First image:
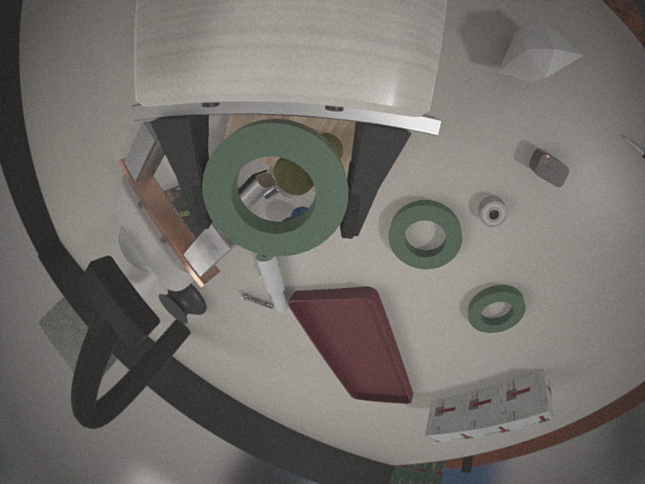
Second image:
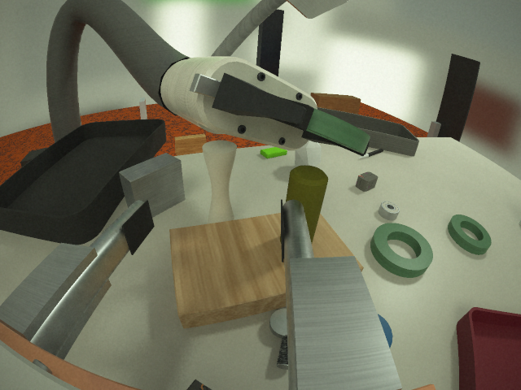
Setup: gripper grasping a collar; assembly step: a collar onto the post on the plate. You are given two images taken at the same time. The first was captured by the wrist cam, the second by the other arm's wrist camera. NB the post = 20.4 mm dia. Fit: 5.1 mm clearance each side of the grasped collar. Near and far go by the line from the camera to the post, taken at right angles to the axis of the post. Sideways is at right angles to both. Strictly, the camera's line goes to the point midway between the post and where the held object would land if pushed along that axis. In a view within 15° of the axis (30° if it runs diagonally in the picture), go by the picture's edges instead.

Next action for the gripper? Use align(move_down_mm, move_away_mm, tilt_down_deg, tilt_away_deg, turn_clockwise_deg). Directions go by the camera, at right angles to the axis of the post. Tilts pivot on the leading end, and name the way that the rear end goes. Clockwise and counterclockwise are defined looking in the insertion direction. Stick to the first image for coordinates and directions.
align(0.4, 5.4, -14, 17, 0)
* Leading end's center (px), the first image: (276, 187)
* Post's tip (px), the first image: (290, 177)
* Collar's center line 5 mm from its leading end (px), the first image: (274, 193)
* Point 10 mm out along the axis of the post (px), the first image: (280, 185)
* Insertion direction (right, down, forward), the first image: [0.35, -0.53, 0.77]
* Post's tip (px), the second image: (309, 172)
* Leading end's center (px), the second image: (314, 133)
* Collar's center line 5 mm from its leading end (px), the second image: (317, 123)
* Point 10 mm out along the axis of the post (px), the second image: (313, 154)
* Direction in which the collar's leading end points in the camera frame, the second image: [-0.34, 0.90, 0.28]
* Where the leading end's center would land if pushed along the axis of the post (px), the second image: (308, 167)
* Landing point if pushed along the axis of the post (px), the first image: (298, 170)

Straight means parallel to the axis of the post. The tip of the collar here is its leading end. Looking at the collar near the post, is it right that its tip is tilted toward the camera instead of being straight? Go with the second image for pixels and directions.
Yes

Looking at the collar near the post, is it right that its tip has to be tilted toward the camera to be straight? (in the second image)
No
